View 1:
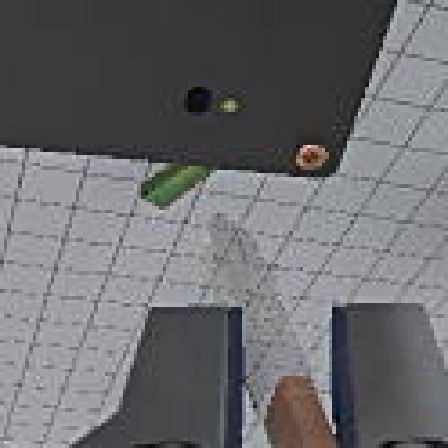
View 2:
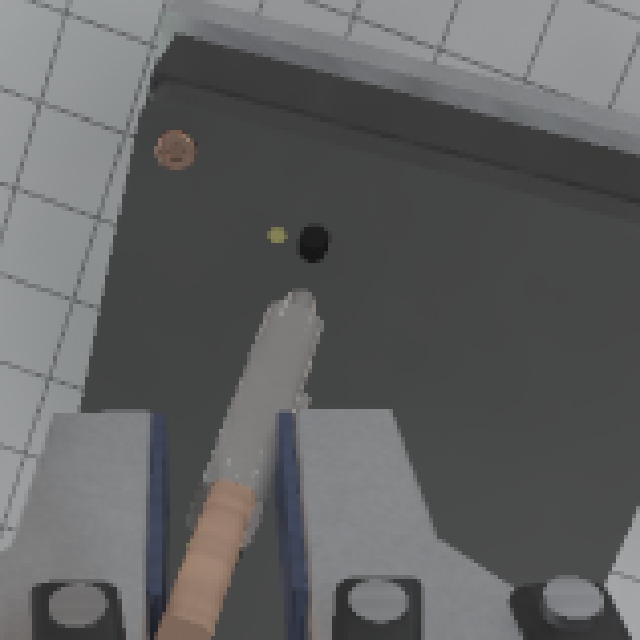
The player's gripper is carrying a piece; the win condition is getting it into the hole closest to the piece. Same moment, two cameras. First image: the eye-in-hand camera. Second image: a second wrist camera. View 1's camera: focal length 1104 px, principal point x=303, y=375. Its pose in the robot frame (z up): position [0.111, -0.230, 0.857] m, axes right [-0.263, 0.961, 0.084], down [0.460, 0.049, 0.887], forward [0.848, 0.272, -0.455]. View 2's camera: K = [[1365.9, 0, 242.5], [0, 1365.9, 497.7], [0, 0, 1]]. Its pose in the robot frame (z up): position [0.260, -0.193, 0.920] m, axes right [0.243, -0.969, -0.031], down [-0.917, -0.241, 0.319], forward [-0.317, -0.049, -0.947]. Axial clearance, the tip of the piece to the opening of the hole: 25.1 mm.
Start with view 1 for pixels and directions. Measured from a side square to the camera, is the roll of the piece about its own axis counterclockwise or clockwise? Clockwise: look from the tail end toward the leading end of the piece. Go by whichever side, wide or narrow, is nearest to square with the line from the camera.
Clockwise
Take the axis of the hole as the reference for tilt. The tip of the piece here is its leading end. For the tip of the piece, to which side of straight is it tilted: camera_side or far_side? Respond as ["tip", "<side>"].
["tip", "far_side"]
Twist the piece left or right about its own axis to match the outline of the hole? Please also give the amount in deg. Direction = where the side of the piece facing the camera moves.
Hard to tell from this view: somewhere between 8° left and 19° right. I'd look again from closer, or from another side.
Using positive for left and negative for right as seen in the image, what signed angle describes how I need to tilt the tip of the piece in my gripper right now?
-8°
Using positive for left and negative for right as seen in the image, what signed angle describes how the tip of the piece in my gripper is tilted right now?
8°
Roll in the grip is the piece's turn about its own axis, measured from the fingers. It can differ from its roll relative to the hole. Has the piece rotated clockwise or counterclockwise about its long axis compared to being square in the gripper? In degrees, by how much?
Hard to tell from this view: somewhere between 32° clockwise and 4° clockwise. A closer look or another angle would help.
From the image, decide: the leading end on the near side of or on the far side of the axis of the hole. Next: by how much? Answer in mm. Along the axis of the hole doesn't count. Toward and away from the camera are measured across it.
1.3 mm to the far side
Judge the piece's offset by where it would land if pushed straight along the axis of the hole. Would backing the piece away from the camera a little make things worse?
Yes
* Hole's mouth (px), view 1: x=198, y=100
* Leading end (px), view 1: x=217, y=225
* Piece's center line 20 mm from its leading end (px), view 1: x=251, y=312
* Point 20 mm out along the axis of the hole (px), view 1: x=208, y=193
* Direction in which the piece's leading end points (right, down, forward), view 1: [-0.27, -0.64, 0.72]
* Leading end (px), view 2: x=300, y=303
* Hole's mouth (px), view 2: x=313, y=243
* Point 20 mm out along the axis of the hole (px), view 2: x=308, y=298
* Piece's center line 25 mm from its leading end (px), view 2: x=253, y=436
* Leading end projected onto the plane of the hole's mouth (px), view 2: x=307, y=234
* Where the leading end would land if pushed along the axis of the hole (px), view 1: x=203, y=107
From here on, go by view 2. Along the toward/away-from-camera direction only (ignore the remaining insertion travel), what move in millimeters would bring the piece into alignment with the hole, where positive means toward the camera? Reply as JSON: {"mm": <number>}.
{"mm": -1.2}
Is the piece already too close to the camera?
Yes
